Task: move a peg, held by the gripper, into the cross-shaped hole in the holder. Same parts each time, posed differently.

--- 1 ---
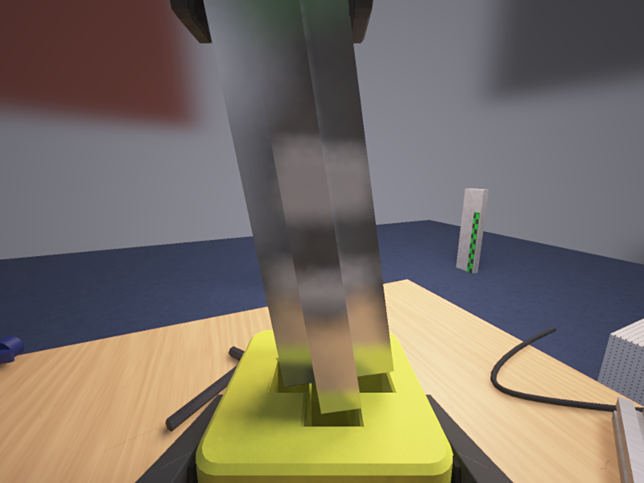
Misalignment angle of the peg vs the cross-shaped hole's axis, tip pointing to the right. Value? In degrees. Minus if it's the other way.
9

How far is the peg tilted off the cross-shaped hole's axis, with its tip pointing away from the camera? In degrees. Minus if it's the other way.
1

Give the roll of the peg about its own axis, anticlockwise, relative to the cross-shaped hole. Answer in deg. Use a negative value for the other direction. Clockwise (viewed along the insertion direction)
0

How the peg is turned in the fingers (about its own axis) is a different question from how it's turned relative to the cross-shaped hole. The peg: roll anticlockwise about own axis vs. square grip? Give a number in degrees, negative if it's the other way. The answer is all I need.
0
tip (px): x=338, y=369

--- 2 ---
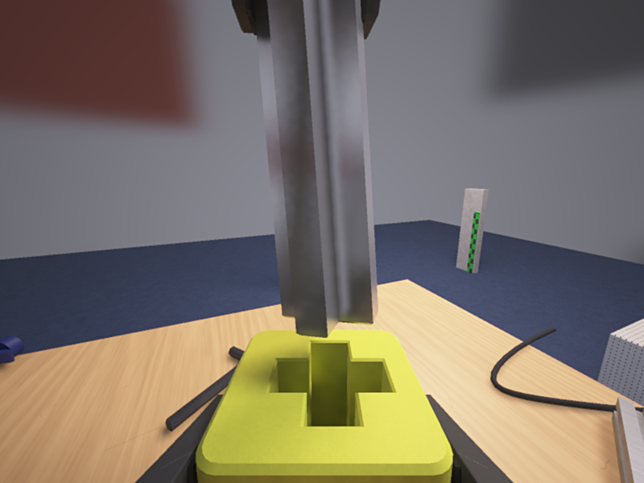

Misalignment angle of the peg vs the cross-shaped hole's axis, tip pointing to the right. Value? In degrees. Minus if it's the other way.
4

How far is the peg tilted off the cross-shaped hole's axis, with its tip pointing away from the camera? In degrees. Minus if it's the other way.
-4

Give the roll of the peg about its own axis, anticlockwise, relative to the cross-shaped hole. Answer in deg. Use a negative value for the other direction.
-20

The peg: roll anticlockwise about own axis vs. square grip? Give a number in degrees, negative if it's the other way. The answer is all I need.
-26
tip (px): x=329, y=316

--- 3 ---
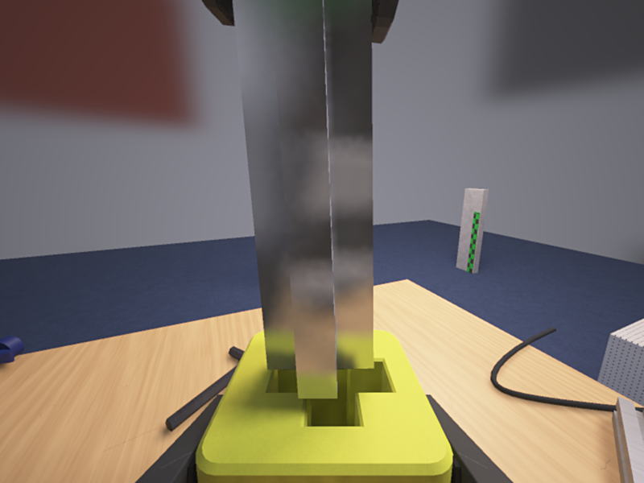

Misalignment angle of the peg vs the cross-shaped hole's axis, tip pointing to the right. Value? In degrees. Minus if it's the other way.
2

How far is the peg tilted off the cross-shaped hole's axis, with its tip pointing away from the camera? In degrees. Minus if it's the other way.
1

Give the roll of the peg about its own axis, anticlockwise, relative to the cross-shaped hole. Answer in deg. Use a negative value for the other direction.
-2
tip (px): x=321, y=360

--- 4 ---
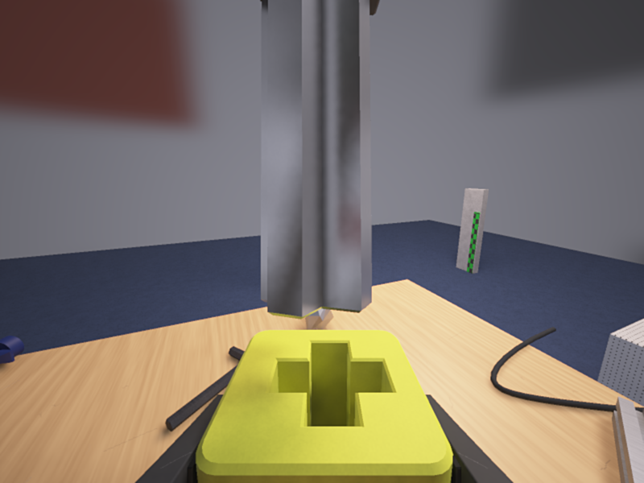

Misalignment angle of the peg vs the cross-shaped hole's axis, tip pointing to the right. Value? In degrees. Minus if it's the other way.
0

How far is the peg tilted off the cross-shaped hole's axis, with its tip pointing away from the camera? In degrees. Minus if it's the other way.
-11

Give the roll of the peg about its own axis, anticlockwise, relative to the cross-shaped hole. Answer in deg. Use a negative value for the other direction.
-25
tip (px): x=314, y=304

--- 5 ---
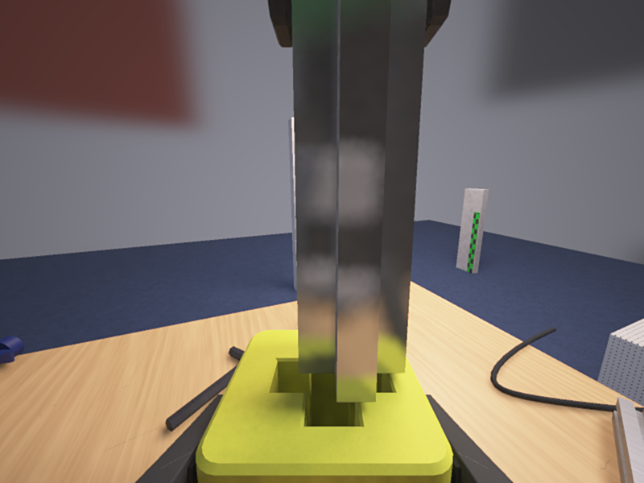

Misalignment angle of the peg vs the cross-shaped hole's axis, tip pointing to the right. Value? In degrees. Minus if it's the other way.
0

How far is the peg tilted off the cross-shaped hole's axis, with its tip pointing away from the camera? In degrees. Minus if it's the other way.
0

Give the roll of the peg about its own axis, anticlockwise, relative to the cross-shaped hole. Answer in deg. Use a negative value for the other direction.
0

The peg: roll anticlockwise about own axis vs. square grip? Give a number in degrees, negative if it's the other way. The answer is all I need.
0
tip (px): x=350, y=364

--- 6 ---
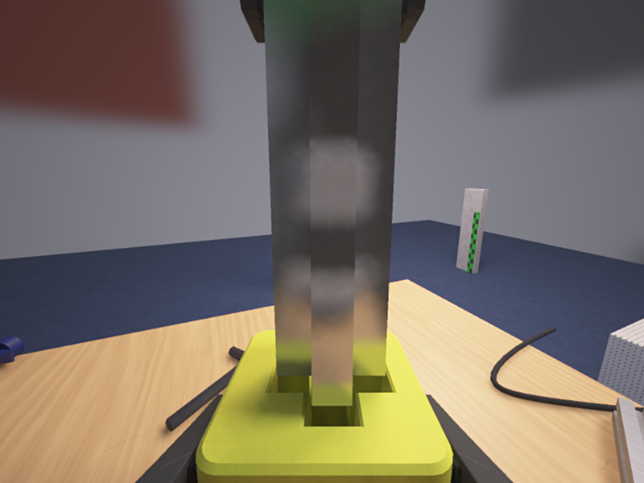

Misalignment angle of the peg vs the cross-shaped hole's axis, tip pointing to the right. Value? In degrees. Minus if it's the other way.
0

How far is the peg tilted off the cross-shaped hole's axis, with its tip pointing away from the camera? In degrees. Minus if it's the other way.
0

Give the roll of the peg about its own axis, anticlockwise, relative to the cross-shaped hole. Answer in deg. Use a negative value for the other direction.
0

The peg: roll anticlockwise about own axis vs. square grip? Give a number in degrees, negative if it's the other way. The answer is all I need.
0
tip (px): x=330, y=366

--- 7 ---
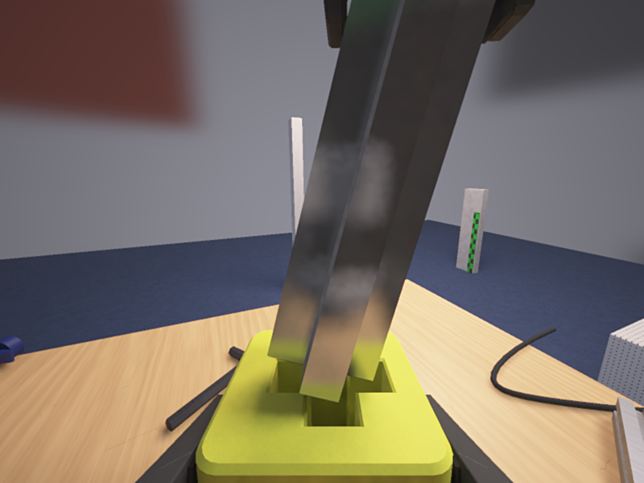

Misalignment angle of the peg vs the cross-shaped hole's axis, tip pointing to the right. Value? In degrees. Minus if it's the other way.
-14

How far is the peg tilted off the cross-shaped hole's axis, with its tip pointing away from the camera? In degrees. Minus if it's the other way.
0

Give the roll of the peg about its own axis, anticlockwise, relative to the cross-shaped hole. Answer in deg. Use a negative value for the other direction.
-1

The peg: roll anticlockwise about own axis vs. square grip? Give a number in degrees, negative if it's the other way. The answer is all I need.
4
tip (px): x=319, y=360

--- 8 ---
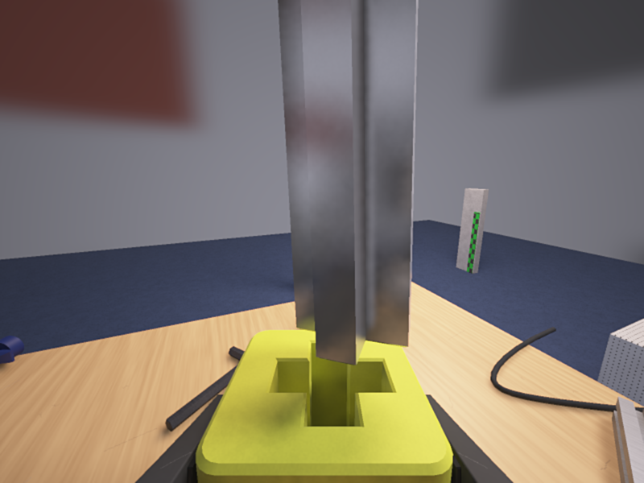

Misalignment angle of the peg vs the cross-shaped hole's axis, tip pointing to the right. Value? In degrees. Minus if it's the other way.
2

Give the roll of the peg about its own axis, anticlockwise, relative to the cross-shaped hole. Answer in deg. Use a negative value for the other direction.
-21
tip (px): x=352, y=330
